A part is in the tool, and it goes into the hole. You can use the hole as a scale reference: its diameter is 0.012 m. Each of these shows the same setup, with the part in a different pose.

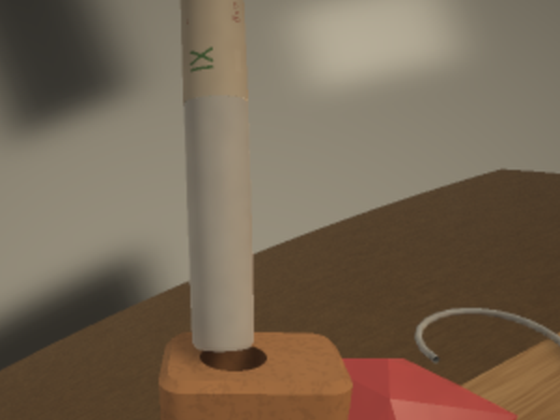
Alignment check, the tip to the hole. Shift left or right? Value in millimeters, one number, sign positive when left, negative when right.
-1.8
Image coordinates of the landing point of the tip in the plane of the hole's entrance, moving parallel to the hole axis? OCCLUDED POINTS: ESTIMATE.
(223, 357)
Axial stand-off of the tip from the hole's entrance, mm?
2.2 mm

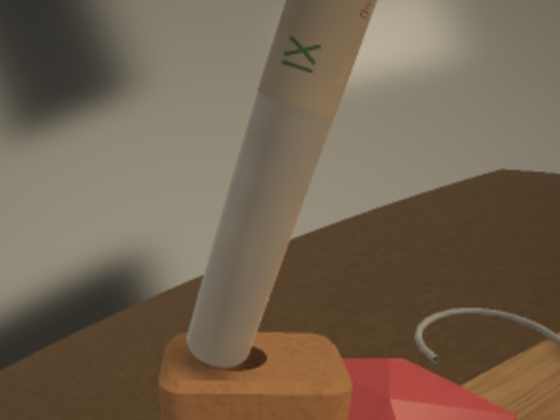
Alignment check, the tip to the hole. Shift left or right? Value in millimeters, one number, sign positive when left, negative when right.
-3.0
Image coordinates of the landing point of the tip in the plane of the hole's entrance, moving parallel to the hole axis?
(216, 365)
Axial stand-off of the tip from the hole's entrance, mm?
3.0 mm

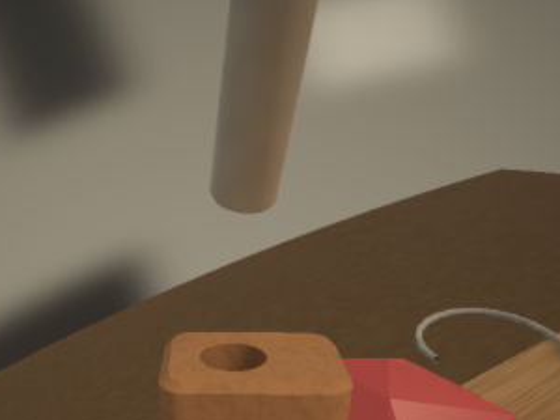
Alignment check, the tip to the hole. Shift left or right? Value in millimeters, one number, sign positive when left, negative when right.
1.2
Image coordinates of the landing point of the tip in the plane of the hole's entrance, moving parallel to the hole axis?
(240, 358)
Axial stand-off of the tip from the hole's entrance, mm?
28.8 mm

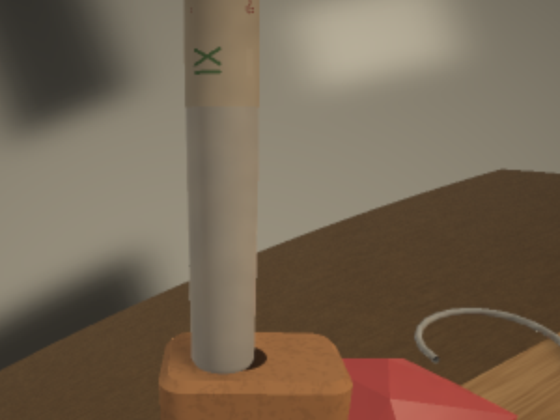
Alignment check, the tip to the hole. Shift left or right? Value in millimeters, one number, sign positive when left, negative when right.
-1.8
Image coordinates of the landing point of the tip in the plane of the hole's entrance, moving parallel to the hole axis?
(222, 362)
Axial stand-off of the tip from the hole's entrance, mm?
0.2 mm

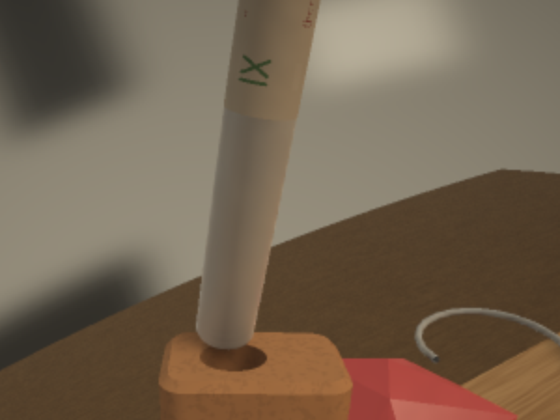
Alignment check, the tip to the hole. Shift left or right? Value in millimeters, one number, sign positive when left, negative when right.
-1.7
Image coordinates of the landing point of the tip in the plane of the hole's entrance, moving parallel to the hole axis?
(224, 340)
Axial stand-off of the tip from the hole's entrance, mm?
1.5 mm

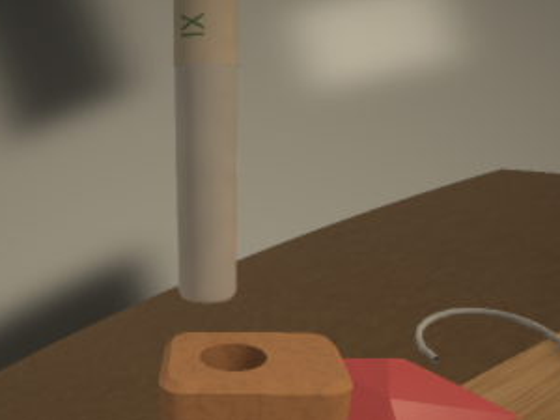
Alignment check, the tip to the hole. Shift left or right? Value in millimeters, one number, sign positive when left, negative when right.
-4.8
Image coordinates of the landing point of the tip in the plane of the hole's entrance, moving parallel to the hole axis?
(207, 333)
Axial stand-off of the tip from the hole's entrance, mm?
8.0 mm

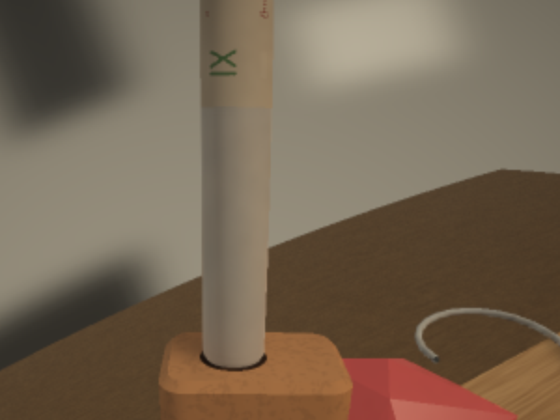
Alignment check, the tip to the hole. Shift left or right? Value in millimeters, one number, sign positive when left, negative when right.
0.0
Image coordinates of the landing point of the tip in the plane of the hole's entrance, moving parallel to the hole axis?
(233, 356)
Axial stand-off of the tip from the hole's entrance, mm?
0.1 mm
